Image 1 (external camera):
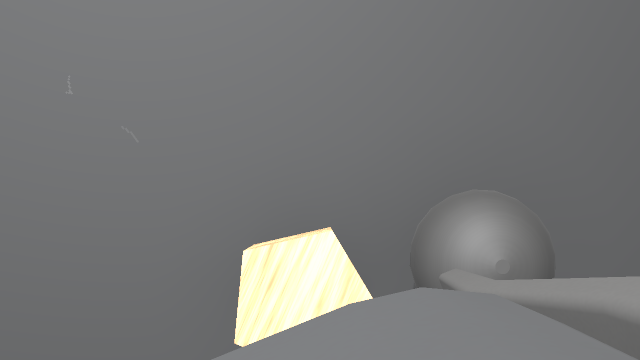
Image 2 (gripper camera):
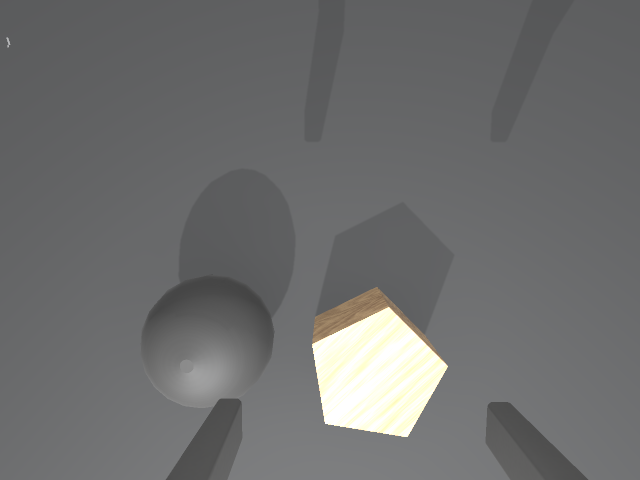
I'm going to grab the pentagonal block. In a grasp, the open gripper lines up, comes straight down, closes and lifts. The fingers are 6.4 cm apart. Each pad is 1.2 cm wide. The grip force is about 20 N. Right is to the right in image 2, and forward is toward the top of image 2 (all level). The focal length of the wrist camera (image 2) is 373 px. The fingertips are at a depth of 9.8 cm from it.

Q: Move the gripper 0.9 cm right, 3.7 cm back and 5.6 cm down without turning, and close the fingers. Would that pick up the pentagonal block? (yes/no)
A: no

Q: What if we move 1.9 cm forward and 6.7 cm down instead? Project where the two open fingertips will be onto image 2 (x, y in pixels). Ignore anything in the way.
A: (275, 290) and (422, 291)

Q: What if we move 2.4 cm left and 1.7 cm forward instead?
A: (149, 359) and (395, 362)
